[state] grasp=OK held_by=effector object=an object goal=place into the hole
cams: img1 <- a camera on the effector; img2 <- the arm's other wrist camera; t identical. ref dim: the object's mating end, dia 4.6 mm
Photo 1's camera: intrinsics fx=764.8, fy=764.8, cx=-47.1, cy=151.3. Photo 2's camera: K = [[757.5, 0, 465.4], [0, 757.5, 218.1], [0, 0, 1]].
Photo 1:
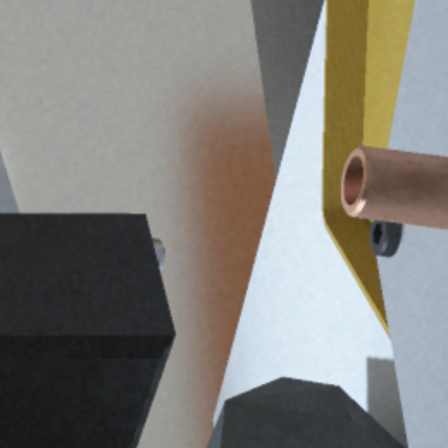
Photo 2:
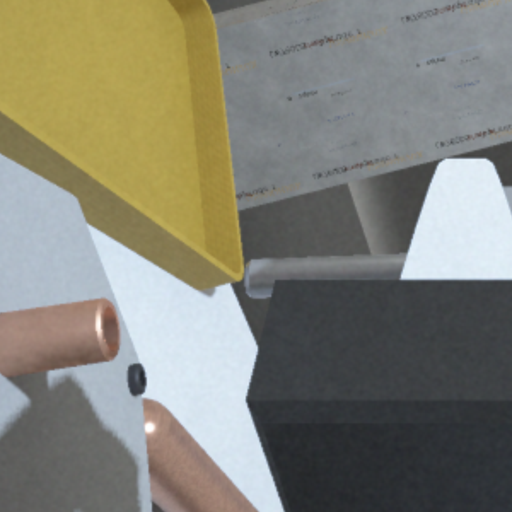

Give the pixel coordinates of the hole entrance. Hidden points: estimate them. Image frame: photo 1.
(353, 180)
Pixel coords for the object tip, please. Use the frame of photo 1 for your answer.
(161, 257)
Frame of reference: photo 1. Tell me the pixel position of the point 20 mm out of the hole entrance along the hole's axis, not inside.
(177, 156)
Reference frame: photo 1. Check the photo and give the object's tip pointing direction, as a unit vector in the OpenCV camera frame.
[0.99, 0.14, -0.04]
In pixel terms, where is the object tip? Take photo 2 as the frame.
(246, 278)
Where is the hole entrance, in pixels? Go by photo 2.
(110, 328)
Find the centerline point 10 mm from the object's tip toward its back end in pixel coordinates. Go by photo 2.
(332, 275)
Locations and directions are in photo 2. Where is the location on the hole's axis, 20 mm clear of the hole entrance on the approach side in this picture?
(265, 305)
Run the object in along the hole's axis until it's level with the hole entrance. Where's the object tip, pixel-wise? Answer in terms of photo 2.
(71, 304)
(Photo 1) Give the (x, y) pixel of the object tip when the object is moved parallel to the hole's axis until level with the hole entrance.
(327, 283)
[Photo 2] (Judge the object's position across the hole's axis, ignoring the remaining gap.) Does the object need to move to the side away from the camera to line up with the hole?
Yes
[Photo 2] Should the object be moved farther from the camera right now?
Yes
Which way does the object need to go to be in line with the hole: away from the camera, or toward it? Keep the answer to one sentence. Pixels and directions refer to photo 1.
It needs to go toward the camera.
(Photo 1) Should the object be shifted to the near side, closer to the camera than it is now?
Yes
